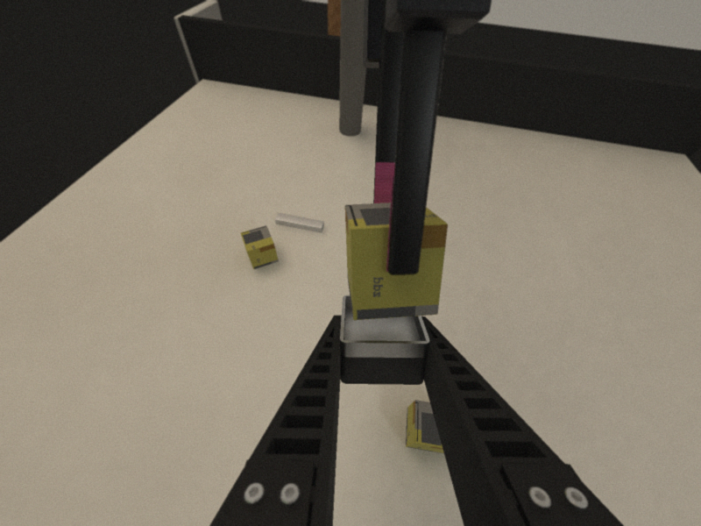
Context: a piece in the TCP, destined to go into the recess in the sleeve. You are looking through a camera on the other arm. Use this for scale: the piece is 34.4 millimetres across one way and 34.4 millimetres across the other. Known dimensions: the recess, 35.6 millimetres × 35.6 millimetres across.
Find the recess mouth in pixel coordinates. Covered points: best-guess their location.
[381, 316]

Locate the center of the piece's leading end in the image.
[387, 296]

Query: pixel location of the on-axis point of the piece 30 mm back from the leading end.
[389, 233]

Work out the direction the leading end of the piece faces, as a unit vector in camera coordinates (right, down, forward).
[0.03, 0.91, 0.42]

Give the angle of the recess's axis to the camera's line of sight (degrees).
55 deg

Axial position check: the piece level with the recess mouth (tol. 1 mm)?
no

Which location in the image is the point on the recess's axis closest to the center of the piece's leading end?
[382, 293]

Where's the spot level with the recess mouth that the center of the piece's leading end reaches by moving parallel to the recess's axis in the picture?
[386, 319]

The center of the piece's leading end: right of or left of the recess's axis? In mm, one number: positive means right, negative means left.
2.3

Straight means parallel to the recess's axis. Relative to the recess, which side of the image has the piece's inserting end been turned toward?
Right

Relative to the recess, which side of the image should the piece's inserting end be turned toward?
Left

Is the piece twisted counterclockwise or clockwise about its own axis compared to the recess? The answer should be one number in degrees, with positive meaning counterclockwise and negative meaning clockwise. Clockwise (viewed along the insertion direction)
5

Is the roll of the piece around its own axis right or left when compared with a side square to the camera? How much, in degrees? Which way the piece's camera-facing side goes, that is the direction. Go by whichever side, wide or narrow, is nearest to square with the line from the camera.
right, 12 deg

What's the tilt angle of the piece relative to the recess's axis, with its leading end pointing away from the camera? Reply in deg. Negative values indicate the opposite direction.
0

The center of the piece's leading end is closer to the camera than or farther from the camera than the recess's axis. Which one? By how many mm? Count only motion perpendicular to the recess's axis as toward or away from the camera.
closer, 2.2 mm
